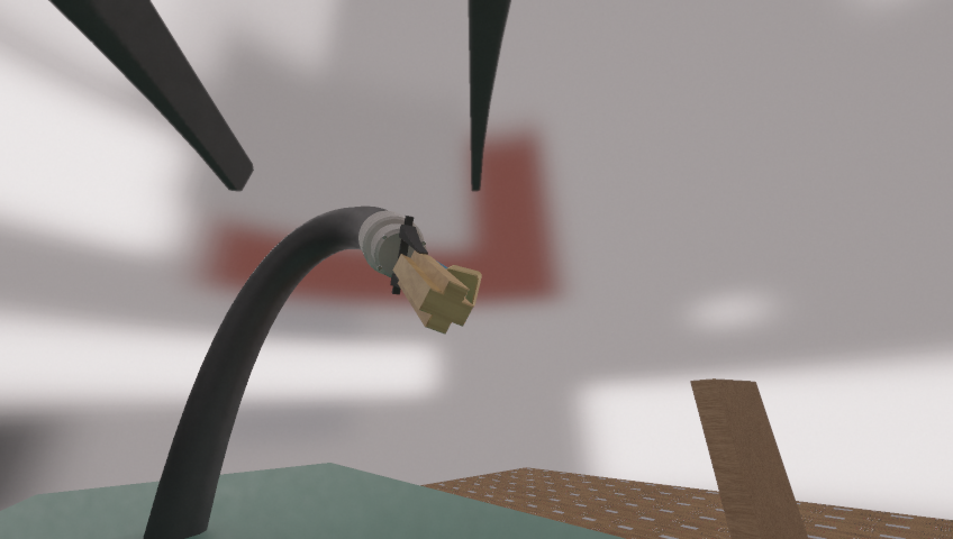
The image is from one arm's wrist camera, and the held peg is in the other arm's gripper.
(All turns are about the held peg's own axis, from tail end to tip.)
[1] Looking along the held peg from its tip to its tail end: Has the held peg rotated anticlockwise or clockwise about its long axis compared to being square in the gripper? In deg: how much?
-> 17° clockwise

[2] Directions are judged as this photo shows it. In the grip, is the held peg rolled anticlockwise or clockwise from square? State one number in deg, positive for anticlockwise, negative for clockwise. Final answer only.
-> -17

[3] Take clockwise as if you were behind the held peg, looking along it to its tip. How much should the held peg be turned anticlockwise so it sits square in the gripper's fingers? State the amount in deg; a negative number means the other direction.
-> -17

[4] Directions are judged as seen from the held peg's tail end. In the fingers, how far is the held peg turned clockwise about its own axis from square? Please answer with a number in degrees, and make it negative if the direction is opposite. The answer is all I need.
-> -17
